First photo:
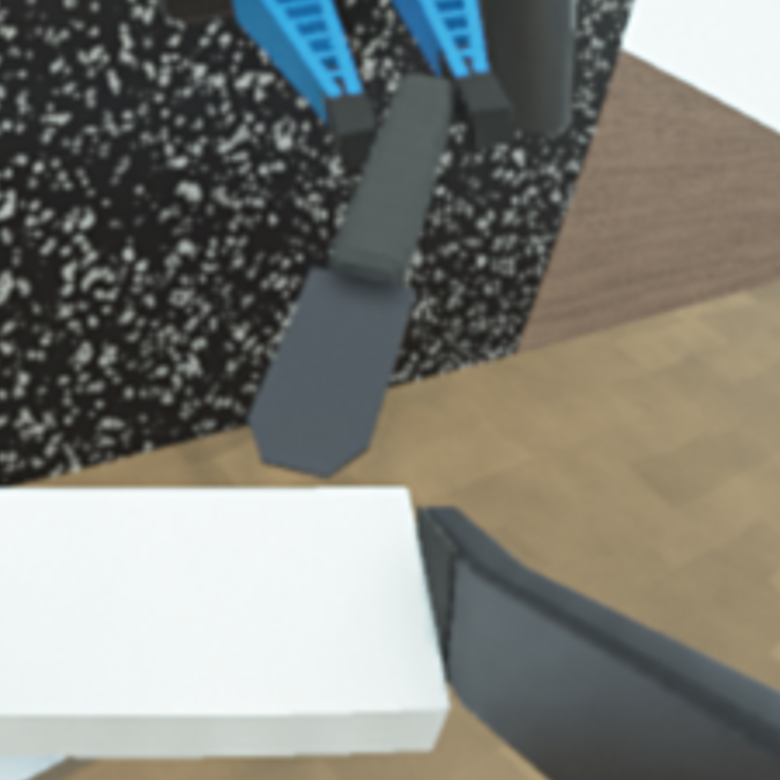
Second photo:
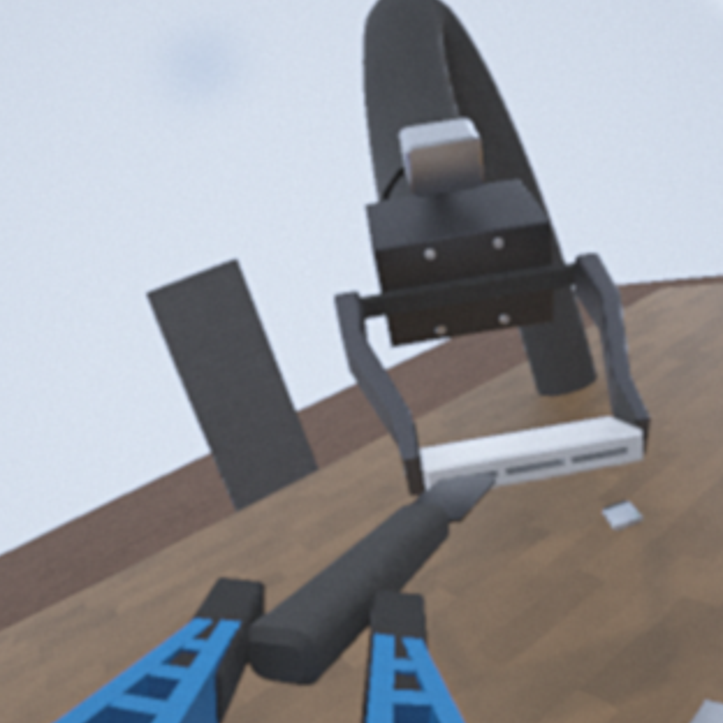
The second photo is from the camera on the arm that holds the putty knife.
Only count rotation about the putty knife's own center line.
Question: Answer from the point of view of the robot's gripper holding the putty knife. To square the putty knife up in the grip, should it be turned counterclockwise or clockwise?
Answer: Clockwise
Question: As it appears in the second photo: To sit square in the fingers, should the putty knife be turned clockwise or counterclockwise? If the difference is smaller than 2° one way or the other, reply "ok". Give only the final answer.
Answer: Clockwise
